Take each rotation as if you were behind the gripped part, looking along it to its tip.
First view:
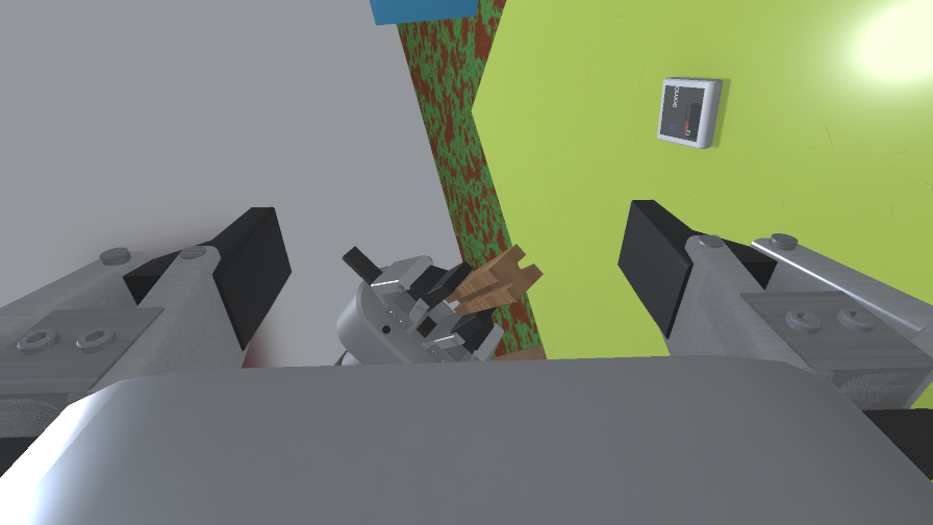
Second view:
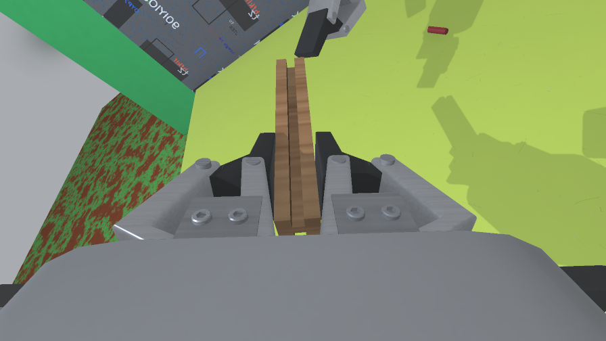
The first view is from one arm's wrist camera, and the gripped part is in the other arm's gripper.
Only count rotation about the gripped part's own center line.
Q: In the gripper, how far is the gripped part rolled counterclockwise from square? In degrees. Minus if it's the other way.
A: 4
